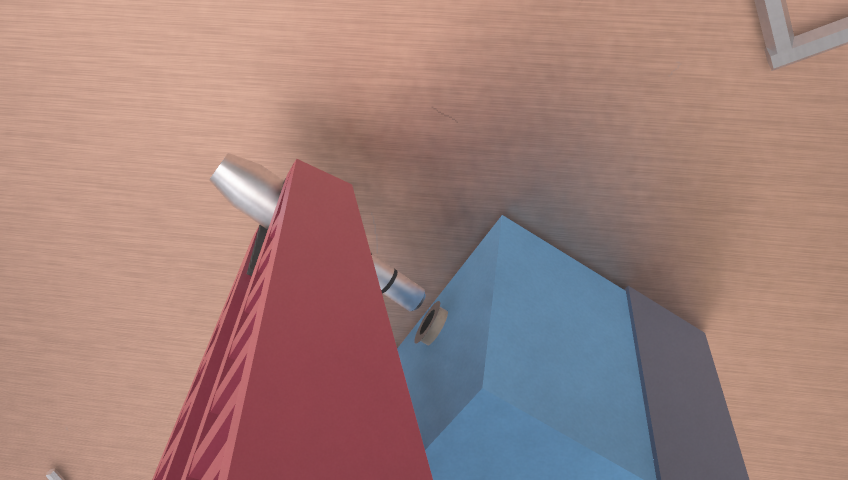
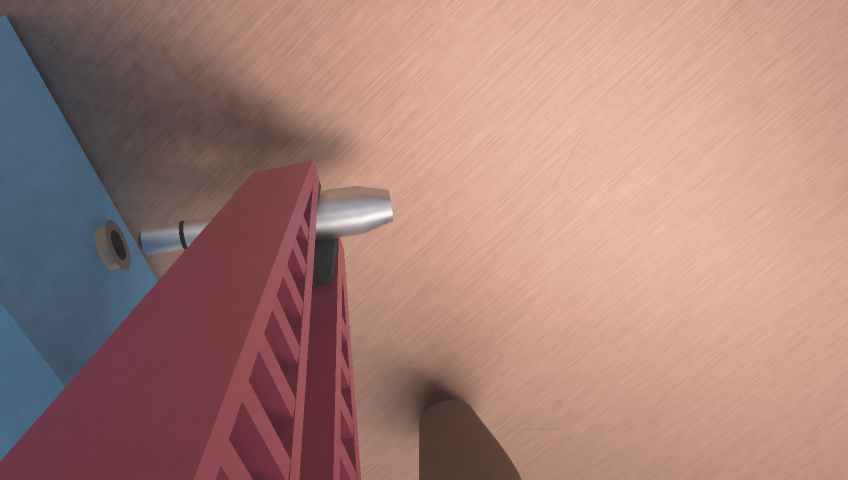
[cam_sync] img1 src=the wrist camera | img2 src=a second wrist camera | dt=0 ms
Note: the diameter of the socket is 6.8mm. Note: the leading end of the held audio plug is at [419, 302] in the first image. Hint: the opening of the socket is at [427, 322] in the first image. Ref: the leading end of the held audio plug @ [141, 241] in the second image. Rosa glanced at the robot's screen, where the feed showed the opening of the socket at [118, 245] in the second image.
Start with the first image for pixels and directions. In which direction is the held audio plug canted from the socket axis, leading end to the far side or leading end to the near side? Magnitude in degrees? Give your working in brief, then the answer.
If it were straight, the held audio plug would be seen about 79° from end-on
It's seen about 70° from end-on
Its back end leans 79 - 70 = 9° to the near side, so its leading end points to the far side
Answer: far side, 9 degrees
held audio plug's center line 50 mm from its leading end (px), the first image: [238, 180]
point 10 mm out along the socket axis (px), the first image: [391, 301]
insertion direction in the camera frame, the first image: [0.85, 0.51, 0.15]
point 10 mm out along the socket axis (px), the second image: [163, 231]
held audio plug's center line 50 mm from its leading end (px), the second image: [368, 208]
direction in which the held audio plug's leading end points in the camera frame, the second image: [-0.99, 0.15, -0.08]
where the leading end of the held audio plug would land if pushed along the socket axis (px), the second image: [124, 246]
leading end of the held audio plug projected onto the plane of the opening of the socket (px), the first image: [433, 310]
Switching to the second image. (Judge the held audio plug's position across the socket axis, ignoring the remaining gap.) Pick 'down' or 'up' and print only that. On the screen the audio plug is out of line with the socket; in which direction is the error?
down
